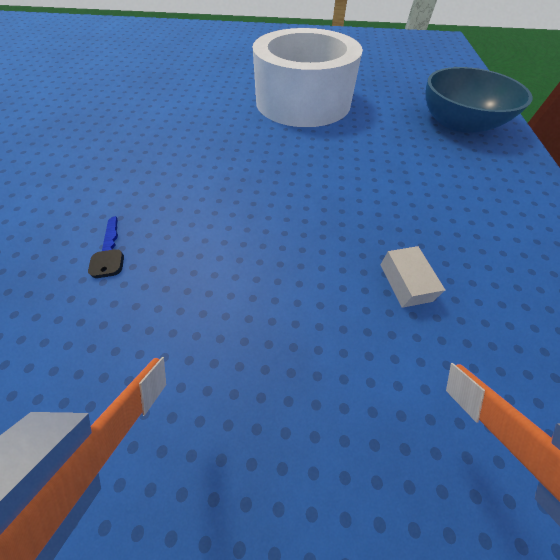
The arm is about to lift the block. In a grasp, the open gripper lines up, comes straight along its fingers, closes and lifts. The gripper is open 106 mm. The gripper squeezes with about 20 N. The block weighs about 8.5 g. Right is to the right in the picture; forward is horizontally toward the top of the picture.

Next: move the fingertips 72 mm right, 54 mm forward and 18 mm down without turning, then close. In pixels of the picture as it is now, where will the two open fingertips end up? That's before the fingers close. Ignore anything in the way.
(333, 276) and (529, 280)

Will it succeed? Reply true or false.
false
